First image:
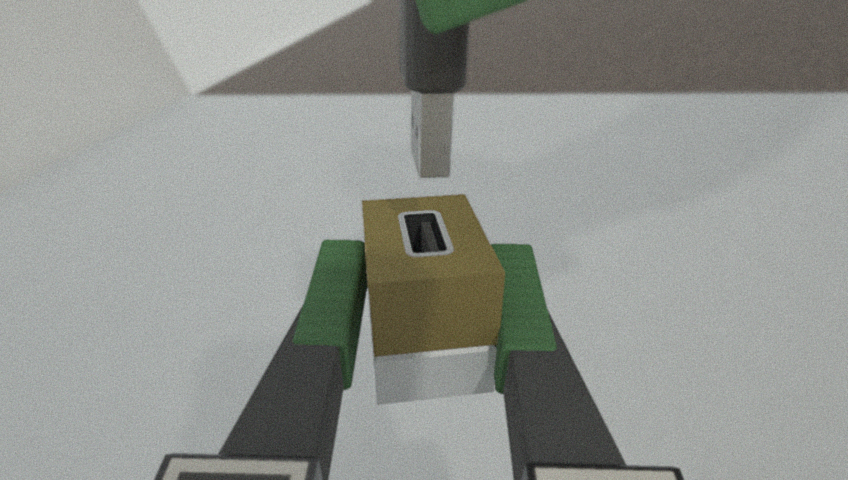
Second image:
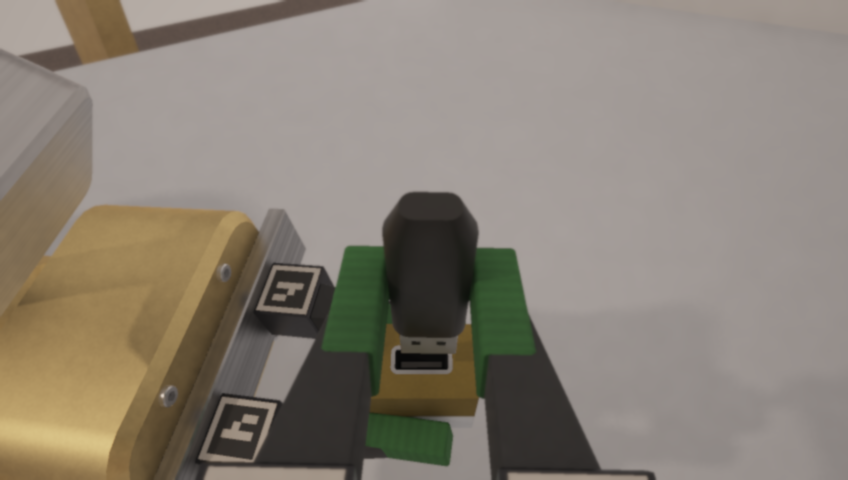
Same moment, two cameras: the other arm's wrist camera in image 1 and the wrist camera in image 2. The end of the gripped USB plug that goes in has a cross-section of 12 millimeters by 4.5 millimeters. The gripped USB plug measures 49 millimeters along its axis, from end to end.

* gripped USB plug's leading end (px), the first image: [429, 163]
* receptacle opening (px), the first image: [424, 231]
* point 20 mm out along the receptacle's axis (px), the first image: [424, 105]
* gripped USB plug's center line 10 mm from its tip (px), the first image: [430, 96]
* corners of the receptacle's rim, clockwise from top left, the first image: [403, 214], [434, 212], [448, 251], [412, 254]
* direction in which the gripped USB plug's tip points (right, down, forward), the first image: [-0.02, 0.87, 0.49]
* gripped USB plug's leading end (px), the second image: [428, 344]
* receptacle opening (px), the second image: [421, 359]
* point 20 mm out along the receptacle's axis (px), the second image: [420, 321]
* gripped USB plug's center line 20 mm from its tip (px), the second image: [429, 301]
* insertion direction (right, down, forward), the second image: [0.00, 0.59, 0.81]
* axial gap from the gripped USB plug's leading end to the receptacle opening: 10.9 mm
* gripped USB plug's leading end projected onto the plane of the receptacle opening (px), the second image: [428, 363]
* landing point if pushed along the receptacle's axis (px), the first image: [428, 226]
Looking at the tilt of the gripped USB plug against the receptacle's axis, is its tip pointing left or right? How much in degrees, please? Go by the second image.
0°
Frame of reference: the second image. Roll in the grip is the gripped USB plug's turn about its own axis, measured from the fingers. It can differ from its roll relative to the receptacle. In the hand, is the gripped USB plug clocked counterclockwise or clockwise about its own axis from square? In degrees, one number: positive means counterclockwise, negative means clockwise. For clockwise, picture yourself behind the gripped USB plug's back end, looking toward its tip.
0
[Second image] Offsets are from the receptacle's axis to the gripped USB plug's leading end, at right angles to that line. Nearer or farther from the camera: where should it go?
farther
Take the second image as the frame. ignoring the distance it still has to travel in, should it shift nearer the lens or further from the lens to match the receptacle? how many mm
further from the lens, 1.0 mm
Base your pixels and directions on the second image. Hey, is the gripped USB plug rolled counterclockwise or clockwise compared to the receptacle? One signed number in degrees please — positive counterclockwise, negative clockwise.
-1
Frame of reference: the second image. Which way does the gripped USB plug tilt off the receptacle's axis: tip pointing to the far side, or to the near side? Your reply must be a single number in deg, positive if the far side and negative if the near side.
1
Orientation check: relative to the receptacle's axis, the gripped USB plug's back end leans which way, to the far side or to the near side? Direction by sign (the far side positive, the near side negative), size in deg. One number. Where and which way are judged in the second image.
-1
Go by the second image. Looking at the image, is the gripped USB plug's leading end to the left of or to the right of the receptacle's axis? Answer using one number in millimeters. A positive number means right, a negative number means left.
1.6
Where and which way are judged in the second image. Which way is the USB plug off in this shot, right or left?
It's off to the right.
